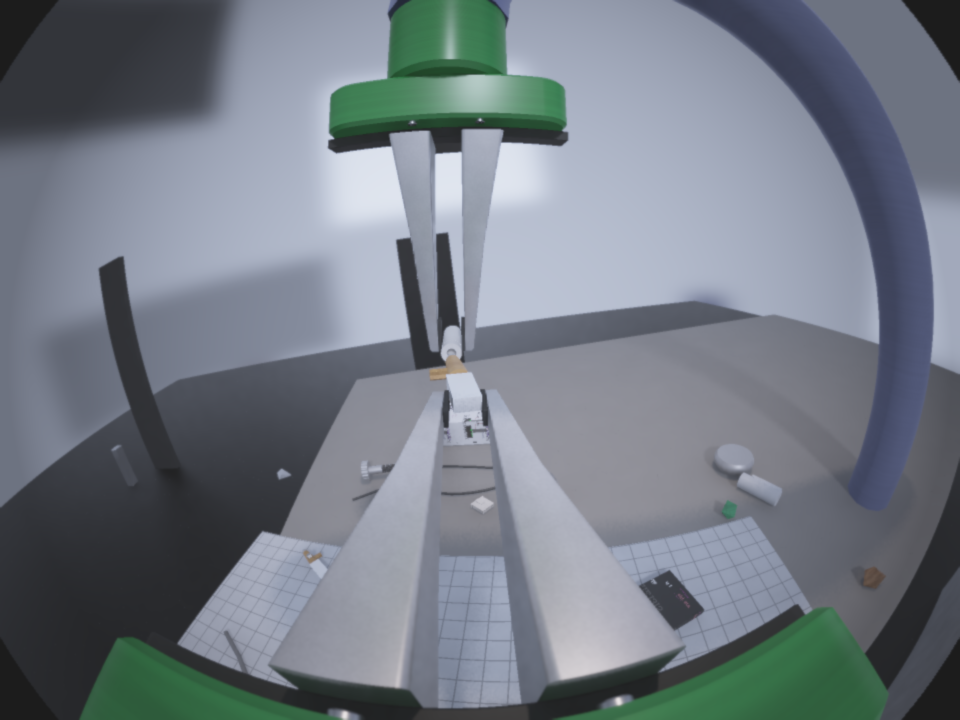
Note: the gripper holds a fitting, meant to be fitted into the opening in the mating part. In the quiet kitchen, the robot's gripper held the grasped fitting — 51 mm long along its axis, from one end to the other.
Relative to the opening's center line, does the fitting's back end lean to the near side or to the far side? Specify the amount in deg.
1° to the far side
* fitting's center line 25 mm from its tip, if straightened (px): (450, 376)
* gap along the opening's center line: 7.3 mm
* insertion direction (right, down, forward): [-0.05, -0.35, 0.93]
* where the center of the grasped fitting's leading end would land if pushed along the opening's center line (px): (451, 353)
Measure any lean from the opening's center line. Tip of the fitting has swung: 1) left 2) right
1
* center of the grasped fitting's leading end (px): (451, 357)
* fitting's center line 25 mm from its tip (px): (458, 377)
